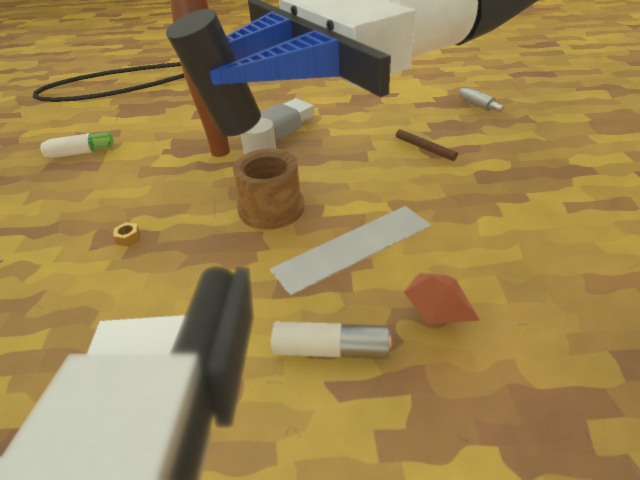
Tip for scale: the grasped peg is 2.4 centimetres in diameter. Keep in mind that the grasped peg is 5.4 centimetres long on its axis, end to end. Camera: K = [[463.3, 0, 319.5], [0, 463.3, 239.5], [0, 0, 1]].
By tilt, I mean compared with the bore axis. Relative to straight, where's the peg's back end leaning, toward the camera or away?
It's leaning toward the camera.

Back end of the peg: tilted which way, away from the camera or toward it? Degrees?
Toward the camera, 6°

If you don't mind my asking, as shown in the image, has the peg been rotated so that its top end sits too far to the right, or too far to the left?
Its top end sits 15° too far to the left.

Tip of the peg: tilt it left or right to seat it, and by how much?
Left by 15°

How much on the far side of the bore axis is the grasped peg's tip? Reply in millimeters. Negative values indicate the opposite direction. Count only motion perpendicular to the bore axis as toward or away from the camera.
-4

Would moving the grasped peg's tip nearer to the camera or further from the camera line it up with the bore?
further

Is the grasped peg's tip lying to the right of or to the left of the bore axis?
left
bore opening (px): (265, 164)
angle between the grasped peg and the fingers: 106°
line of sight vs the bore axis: 59°
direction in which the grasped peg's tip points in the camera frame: [0.28, 0.62, 0.73]
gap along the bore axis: 30 mm
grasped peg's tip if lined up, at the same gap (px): (258, 116)
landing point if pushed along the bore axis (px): (248, 170)
